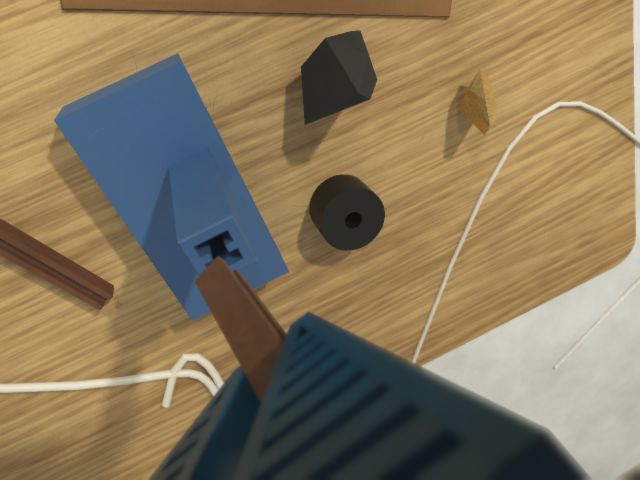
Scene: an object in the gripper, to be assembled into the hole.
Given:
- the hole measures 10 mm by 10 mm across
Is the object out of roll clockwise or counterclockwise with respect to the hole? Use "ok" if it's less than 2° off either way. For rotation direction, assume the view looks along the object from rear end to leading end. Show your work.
Across its leading end, its midline runs from (207, 288) to (228, 265)
Matched to the hole, that would run from (204, 285) to (231, 269)
So it's rolled about 18° counterclockwise
Answer: counterclockwise
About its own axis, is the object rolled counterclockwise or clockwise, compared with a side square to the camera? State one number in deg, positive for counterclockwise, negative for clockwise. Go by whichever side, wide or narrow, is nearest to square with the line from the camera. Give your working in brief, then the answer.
Across its leading end, its midline runs from (207, 288) to (228, 265)
Square to the camera, that would run from (204, 285) to (231, 268)
So it's rolled about 17° counterclockwise
Answer: 17
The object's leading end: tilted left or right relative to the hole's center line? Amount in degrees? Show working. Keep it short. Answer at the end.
Leading end at (218, 277)
30 mm back along its center line: (256, 335)
If it were straight, that would be at (235, 349)
The difference has a component of 23.8 px right
At about 4.87 px/mm, that's 23.8 / 4.87 = 4.9 mm
Its rear end leans asin(4.9 / 30) = 9° that way, so its leading end points left
Answer: left, 9°
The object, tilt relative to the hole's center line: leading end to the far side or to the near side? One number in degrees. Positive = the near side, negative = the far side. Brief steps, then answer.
Leading end at (218, 277)
30 mm back along its center line: (256, 335)
If it were straight, that would be at (235, 349)
The difference has a component of 6.6 px to the near side
At about 3.78 px/mm, that's 6.6 / 3.78 = 1.7 mm
Its rear end leans asin(1.7 / 30) = 3° that way, so its leading end points to the far side
Answer: -3
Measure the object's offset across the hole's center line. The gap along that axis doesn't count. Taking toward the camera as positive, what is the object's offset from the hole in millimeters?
-2.5 mm
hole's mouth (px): (219, 252)
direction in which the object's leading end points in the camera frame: [-0.43, -0.34, 0.84]
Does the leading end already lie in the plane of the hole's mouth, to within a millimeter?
no
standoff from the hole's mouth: 8.1 mm
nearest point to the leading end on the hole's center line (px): (222, 267)
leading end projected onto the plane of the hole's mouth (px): (214, 262)
